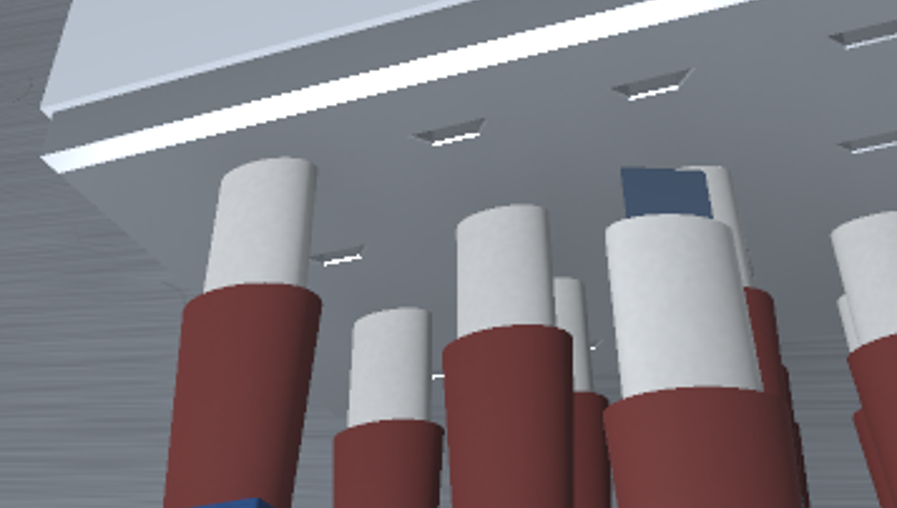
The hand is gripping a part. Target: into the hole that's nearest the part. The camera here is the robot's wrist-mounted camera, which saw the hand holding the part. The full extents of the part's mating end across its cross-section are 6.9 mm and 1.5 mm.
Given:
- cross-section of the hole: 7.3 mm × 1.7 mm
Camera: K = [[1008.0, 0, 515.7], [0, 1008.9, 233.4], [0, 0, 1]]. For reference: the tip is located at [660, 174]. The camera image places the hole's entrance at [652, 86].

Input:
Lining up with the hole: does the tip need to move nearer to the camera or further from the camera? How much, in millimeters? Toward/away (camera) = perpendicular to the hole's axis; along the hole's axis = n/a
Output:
2 mm further
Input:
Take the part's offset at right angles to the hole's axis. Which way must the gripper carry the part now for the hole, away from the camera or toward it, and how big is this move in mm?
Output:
Away from the camera, 2 mm.
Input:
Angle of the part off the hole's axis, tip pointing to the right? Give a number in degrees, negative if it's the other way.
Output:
-0.1
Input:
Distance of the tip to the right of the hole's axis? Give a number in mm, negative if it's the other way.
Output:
0
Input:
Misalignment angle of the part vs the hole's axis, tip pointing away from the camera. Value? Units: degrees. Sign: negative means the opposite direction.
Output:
-0.7
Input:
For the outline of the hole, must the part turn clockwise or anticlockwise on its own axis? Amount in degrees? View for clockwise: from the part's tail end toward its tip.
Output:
24.7° anticlockwise
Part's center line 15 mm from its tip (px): [685, 342]
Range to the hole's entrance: 9.0 cm
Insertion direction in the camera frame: [-0.04, -0.82, 0.57]
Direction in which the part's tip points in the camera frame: [-0.04, -0.83, 0.56]
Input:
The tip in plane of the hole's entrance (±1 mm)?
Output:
No
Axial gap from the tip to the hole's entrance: 12 mm
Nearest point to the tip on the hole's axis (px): [668, 191]
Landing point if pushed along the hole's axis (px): [644, 67]
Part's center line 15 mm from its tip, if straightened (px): [685, 341]
